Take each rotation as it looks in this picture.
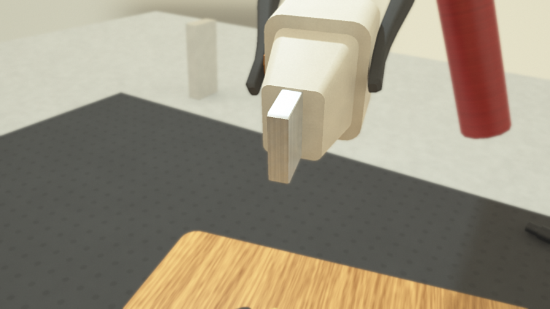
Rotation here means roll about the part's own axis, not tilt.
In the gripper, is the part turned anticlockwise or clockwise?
Clockwise
